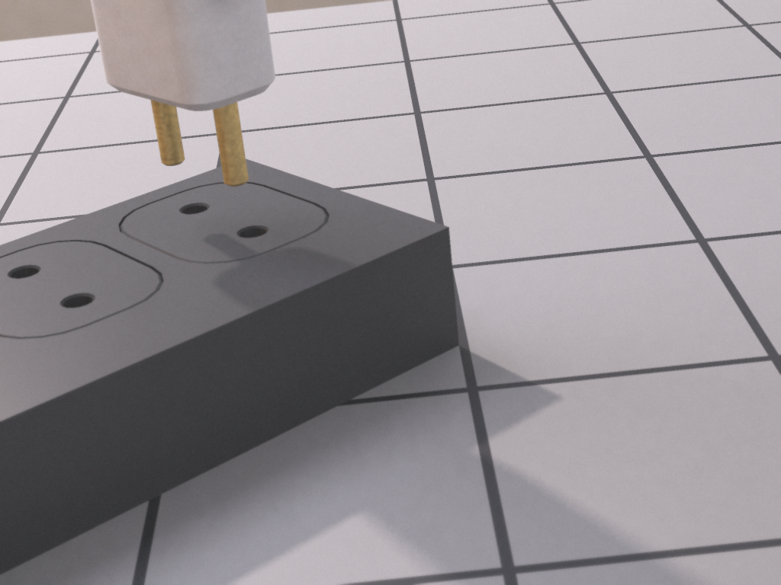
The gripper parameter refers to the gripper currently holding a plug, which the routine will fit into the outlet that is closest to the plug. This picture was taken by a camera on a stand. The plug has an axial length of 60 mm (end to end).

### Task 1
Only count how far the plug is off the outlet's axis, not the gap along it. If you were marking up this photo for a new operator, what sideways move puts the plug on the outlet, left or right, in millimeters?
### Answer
Right, 2 mm
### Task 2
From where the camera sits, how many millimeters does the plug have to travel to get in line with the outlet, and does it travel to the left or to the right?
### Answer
2 mm, to the right
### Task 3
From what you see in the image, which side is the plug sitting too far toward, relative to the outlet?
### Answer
The left
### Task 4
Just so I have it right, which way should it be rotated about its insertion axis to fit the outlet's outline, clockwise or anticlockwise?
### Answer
Clockwise
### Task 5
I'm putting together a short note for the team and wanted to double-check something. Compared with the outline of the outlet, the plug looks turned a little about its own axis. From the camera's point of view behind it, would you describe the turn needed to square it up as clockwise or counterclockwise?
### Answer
Clockwise
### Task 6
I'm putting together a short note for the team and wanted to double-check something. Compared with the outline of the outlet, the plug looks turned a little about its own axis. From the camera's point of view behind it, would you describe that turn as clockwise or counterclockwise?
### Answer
Counterclockwise
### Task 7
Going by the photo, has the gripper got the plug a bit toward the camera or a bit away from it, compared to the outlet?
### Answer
A bit toward the camera, 5 mm.
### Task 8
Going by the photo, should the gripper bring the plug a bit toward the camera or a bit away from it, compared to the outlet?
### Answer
A bit away from the camera, 5 mm.
